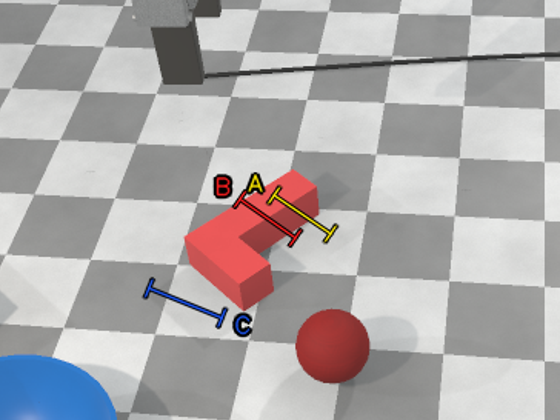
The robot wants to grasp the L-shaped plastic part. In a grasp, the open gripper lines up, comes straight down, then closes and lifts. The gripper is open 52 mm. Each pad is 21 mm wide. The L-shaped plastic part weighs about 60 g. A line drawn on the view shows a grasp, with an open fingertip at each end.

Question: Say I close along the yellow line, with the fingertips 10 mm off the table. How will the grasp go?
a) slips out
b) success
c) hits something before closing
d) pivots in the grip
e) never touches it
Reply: b
